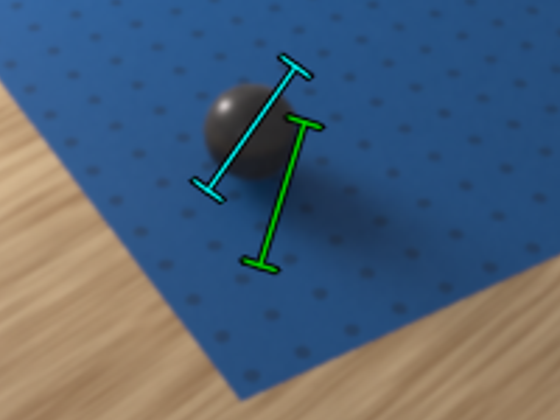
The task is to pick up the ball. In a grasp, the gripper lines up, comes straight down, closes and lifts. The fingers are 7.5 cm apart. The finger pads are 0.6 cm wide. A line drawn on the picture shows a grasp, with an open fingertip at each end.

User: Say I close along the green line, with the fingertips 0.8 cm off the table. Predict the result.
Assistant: A finger catches its edge, and pushes it aside.
